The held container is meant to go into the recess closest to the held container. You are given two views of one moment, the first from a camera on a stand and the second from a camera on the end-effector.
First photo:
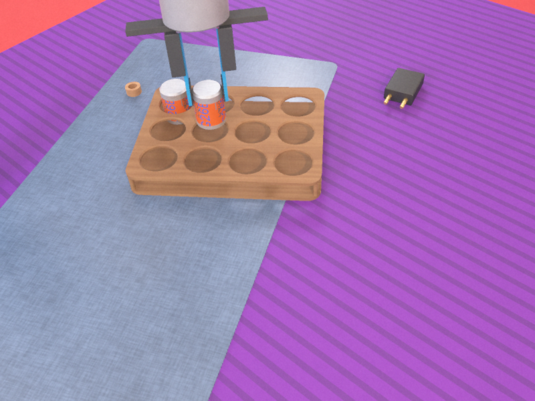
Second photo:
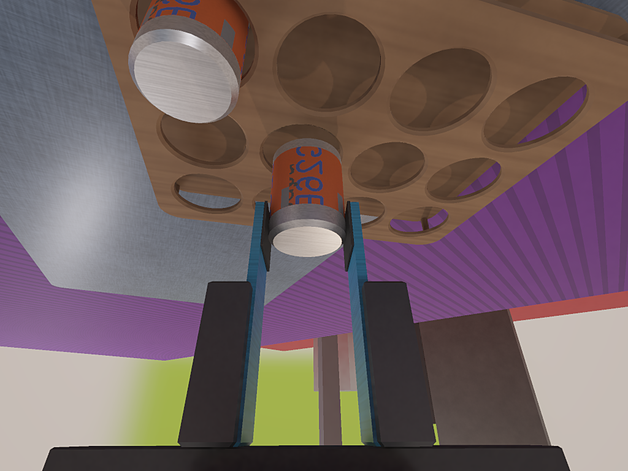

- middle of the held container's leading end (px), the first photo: x=211, y=121
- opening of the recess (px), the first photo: x=210, y=129
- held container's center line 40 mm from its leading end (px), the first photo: x=207, y=90
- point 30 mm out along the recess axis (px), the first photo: x=206, y=107
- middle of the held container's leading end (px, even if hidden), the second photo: x=306, y=159
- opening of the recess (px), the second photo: x=301, y=156
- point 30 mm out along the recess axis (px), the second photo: x=300, y=207
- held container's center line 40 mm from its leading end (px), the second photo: x=307, y=235
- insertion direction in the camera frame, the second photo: [0.00, -0.88, 0.48]
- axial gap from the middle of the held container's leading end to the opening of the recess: 7 mm
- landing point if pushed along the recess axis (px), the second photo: x=307, y=148
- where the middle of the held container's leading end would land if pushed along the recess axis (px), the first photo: x=212, y=126
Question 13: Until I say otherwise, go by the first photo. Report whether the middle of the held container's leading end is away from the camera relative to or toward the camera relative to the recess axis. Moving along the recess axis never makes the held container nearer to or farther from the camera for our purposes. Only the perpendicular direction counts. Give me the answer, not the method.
away
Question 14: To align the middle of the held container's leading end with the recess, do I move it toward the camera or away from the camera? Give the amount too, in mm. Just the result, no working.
toward, 5 mm
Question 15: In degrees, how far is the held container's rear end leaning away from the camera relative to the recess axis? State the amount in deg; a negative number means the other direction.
0
